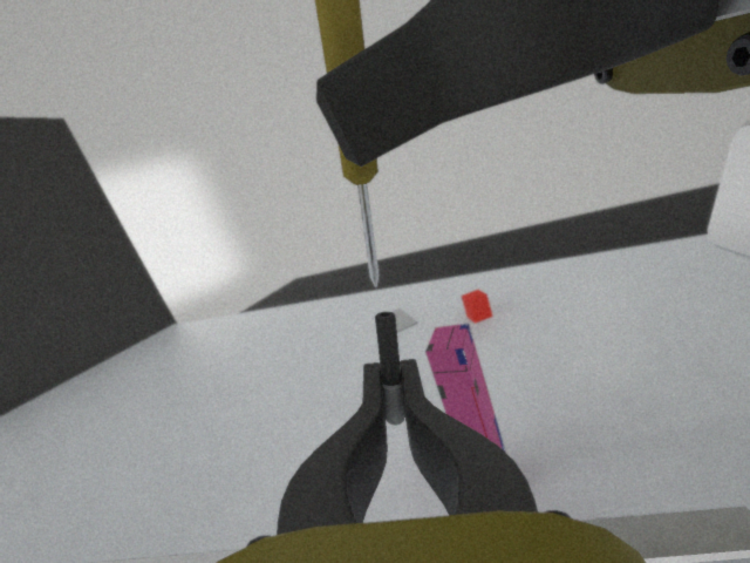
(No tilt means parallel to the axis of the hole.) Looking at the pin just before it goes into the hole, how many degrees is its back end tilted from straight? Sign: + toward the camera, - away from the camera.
+13°

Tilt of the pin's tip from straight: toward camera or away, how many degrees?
Away, 13°

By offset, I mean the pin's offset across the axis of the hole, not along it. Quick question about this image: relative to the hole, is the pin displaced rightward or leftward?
It's displaced leftward.

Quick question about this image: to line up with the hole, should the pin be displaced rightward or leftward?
It should be displaced rightward.
